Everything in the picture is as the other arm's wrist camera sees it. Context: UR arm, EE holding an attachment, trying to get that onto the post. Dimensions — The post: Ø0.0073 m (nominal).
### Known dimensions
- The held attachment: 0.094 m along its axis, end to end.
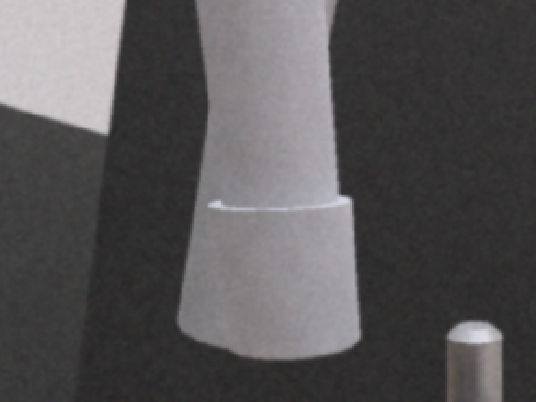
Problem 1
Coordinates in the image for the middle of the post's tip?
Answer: (474, 326)
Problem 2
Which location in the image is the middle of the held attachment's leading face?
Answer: (294, 342)
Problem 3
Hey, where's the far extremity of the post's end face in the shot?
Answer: (472, 322)
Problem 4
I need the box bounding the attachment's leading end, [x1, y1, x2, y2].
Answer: [227, 325, 360, 360]
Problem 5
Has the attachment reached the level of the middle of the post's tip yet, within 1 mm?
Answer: yes
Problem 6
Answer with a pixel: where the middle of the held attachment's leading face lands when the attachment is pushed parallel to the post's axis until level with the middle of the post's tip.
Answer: (294, 343)
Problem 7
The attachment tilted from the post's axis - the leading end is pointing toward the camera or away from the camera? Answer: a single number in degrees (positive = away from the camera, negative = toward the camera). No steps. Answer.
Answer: 0
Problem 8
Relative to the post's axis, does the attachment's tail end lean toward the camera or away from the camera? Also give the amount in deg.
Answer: 0 degrees
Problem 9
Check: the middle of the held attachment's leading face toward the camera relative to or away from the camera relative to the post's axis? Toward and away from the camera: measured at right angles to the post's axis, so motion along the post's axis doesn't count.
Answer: toward
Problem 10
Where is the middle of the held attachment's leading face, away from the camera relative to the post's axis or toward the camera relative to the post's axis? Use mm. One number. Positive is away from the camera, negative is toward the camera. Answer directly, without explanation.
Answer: -6.0
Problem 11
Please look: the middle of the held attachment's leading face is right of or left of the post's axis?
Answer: left
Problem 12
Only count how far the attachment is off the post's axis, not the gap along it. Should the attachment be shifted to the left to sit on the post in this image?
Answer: No
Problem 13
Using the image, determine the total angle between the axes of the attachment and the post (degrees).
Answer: 1
